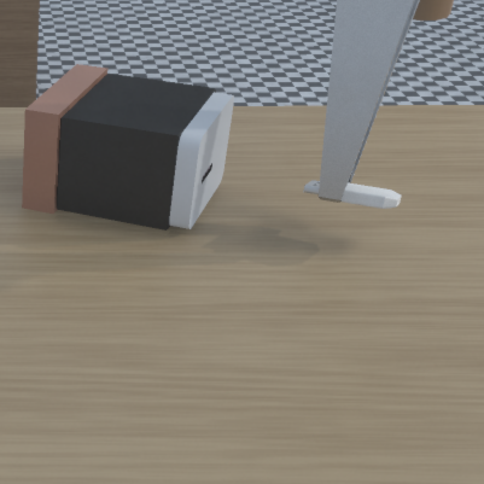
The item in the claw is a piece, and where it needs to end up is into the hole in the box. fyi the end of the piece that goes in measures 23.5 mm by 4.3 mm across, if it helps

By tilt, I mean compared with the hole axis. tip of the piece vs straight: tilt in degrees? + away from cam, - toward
+3°
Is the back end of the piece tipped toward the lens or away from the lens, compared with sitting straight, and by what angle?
Toward the lens, 3°
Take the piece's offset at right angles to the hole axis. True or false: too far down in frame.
False
